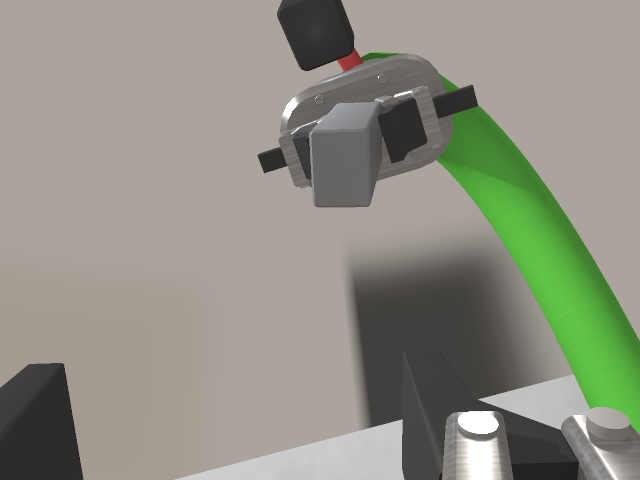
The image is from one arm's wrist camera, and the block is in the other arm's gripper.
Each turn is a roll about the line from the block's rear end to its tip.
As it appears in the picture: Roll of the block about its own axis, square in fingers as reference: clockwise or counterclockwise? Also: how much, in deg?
16° clockwise
